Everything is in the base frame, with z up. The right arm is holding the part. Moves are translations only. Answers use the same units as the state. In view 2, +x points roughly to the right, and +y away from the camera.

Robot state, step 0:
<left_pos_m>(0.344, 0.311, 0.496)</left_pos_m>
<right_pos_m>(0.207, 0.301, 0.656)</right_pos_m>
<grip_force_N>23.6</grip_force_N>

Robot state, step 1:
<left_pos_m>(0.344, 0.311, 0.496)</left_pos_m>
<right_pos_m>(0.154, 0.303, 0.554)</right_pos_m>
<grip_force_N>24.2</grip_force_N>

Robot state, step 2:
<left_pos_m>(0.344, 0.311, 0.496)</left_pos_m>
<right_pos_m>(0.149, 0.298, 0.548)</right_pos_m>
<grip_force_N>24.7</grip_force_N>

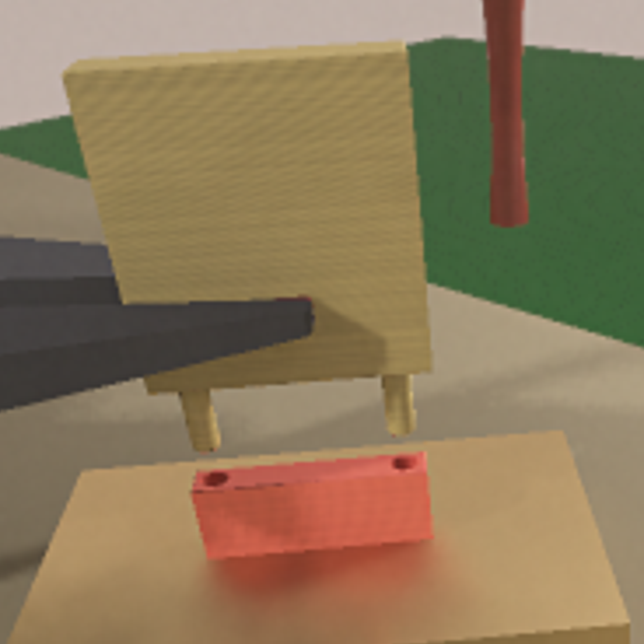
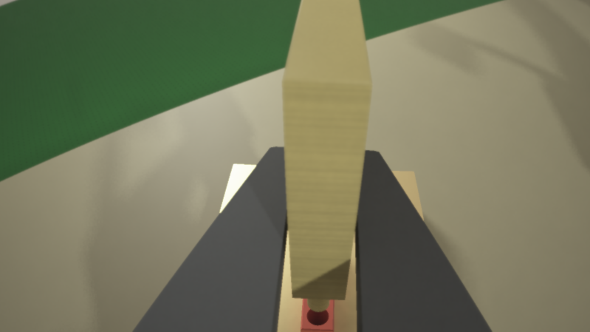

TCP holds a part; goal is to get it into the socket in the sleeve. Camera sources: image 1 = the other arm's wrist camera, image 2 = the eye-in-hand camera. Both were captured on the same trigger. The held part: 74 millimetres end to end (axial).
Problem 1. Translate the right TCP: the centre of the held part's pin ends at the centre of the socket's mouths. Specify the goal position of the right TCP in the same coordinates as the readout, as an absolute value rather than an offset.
(0.149, 0.298, 0.540)
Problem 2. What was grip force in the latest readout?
24.7 N
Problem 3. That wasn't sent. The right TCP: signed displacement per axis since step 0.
(-0.058, -0.003, -0.108)
